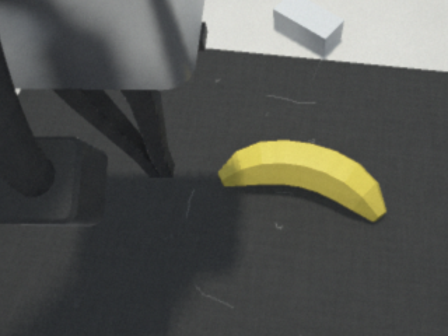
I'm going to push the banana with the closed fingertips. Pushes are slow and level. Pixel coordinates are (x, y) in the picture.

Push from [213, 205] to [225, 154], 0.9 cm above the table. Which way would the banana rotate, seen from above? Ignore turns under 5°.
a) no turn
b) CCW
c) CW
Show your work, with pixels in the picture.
In the picture, it goes mostly up.
The center of mass is at [304, 171].
The push's line passes left of the center of mass.
Pushing up, left of the center of mass, turns it clockwise.
Answer: c
